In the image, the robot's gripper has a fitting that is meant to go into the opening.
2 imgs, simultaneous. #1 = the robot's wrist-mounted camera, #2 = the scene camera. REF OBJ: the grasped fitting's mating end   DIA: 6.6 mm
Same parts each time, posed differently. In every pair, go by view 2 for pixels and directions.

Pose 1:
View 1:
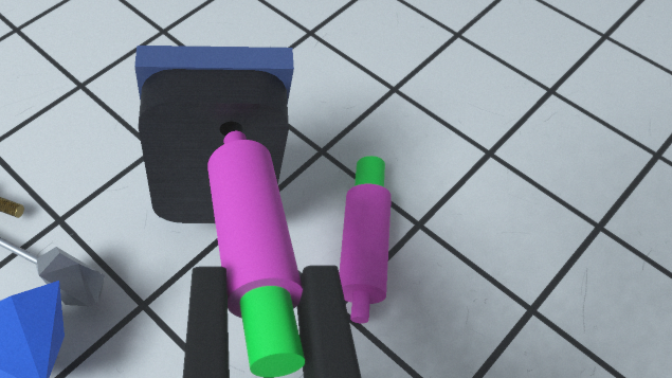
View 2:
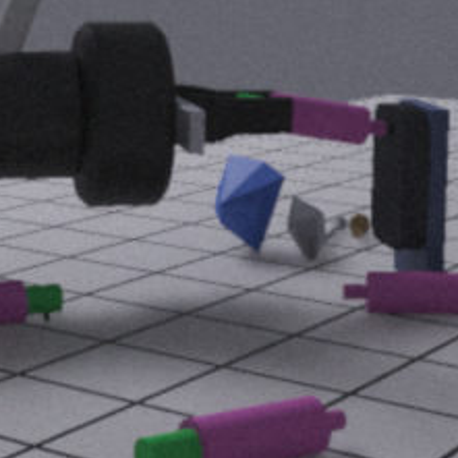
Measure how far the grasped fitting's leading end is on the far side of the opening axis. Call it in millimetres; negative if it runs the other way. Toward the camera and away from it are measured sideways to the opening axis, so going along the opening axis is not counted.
-1.1
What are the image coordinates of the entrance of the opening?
[391, 130]
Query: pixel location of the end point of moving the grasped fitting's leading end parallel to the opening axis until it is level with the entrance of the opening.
[392, 129]
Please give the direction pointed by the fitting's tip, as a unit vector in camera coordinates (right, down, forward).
[0.94, 0.14, 0.29]

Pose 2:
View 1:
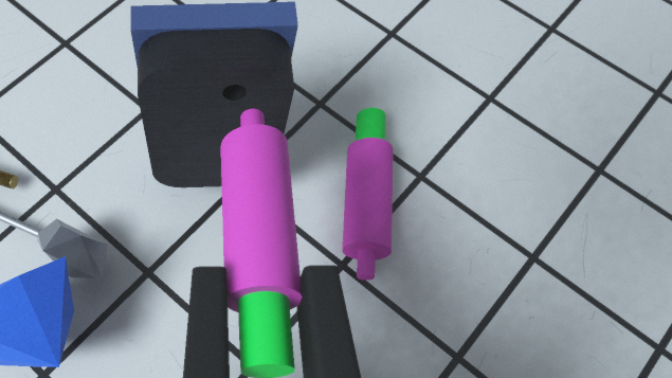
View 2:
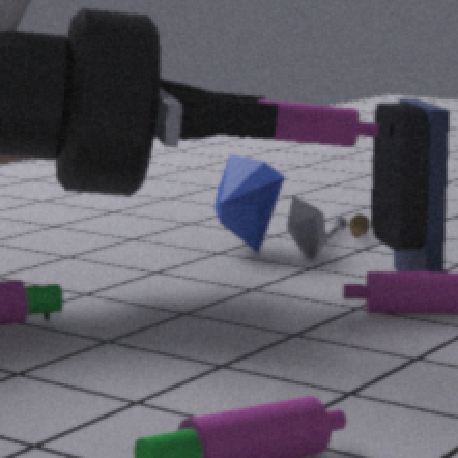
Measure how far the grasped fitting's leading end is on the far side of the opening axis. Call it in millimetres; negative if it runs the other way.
-4.5
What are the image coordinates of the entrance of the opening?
[391, 130]
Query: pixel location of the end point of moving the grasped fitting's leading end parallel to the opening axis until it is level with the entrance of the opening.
[394, 129]
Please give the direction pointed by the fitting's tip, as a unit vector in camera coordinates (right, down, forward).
[0.98, 0.09, 0.15]

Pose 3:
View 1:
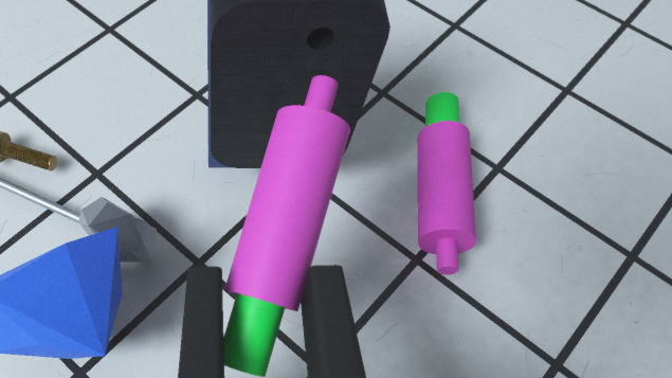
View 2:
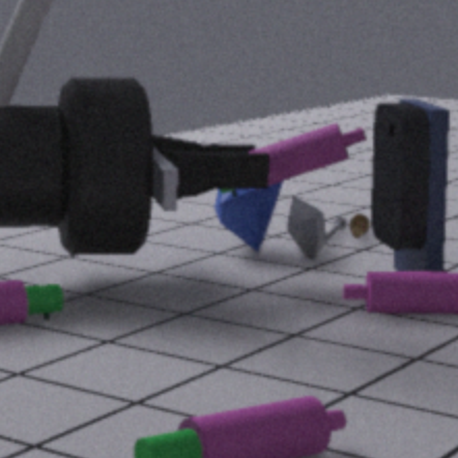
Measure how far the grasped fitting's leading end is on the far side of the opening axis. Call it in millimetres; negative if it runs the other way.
0.1
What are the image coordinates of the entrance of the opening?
[391, 130]
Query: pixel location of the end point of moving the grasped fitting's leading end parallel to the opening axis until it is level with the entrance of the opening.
[391, 133]
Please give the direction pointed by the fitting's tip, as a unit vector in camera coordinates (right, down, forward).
[0.93, -0.32, -0.19]

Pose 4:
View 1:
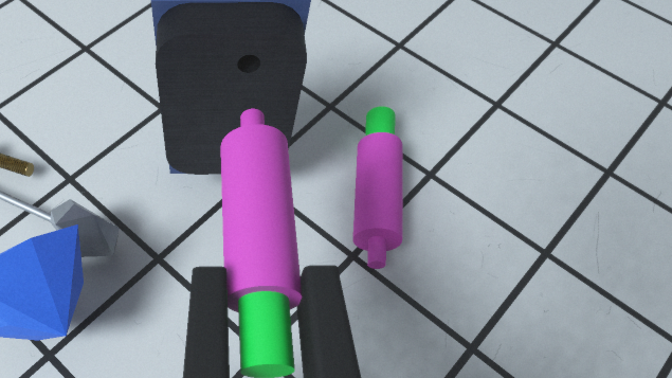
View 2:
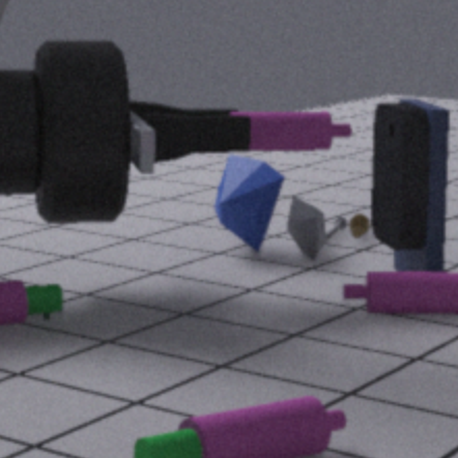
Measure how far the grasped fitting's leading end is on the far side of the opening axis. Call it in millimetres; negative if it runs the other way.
0.0
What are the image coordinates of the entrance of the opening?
[391, 130]
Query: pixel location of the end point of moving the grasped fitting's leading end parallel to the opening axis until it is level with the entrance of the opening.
[391, 130]
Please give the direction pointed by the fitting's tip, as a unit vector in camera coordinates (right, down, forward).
[0.99, -0.01, 0.16]

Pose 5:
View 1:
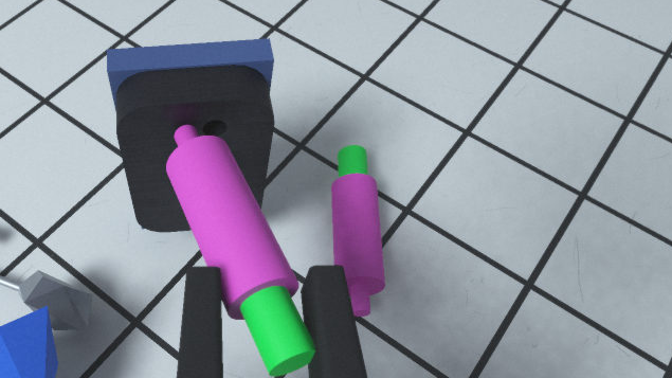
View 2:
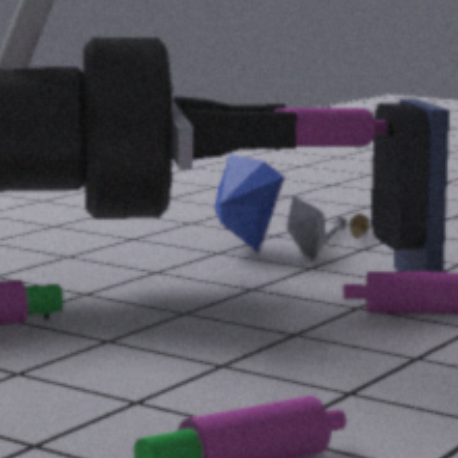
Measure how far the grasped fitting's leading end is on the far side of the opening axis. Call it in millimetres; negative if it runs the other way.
8.4
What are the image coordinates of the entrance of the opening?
[391, 130]
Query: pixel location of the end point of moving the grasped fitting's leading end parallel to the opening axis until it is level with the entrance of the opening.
[385, 127]
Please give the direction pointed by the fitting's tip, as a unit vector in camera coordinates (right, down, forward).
[0.91, 0.01, 0.42]

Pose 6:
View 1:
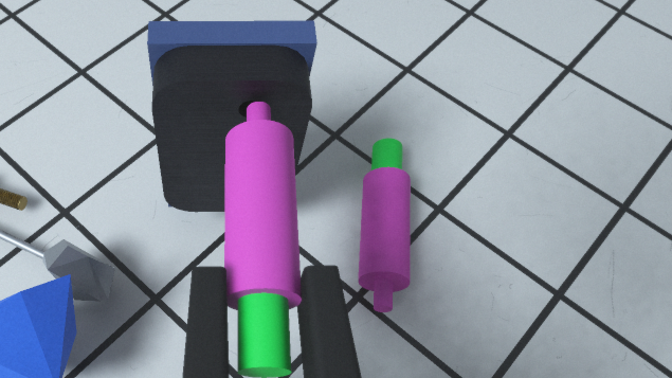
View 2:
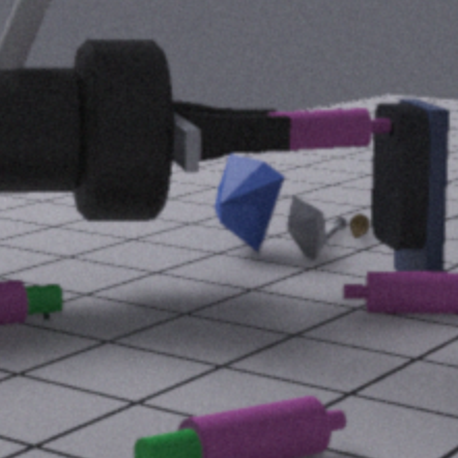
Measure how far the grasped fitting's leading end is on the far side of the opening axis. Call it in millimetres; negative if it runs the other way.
-2.2
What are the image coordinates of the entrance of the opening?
[391, 130]
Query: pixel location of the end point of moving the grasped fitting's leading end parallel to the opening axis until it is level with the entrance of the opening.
[393, 125]
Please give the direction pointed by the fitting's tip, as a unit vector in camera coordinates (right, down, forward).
[0.99, -0.05, 0.13]
